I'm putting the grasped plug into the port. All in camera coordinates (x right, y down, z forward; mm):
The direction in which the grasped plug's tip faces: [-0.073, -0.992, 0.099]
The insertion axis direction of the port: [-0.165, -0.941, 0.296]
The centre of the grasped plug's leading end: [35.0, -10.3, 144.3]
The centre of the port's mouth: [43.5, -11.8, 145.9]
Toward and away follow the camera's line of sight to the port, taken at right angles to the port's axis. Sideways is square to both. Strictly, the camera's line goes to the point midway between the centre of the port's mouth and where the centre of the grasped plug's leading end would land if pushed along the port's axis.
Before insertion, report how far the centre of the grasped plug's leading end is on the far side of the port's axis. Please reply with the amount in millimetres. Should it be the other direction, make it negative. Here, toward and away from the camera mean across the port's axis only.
-3.9

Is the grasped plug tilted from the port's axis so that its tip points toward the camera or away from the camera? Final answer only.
toward

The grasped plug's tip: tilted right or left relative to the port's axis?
right

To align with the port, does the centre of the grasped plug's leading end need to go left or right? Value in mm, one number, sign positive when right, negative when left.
7.8
